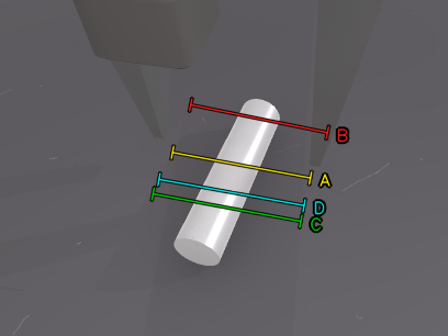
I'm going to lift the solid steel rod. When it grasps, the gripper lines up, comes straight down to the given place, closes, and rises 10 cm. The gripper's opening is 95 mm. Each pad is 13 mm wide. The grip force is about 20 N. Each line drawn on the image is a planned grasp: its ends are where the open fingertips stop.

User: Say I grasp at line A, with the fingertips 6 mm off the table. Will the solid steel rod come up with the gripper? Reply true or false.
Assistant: true
